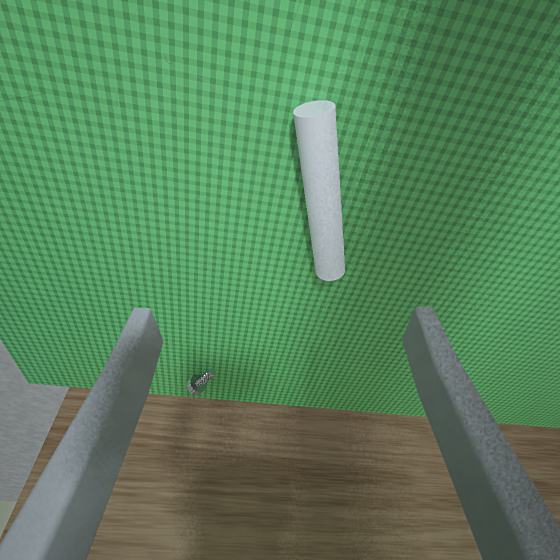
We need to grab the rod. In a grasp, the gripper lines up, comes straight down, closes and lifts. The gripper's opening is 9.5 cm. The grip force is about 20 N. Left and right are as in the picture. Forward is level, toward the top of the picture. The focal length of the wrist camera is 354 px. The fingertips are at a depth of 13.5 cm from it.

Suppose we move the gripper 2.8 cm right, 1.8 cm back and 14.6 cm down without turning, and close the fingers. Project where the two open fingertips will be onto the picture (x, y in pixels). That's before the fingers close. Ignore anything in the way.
(253, 177) and (388, 176)

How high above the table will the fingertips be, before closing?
1.3 cm

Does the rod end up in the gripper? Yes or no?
Yes

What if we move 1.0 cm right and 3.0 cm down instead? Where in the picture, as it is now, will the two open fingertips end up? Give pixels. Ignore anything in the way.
(196, 271) and (412, 270)
